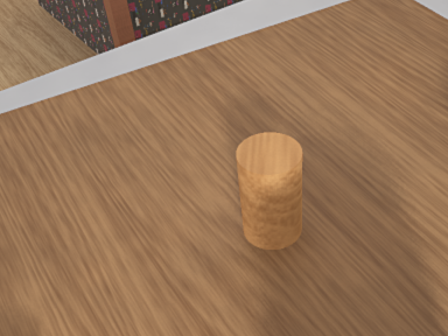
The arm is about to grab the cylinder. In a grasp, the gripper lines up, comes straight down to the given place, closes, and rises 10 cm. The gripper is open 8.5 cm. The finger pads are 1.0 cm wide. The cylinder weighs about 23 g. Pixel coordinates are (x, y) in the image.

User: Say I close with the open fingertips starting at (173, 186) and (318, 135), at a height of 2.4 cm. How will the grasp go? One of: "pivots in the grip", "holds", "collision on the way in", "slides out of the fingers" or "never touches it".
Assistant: never touches it
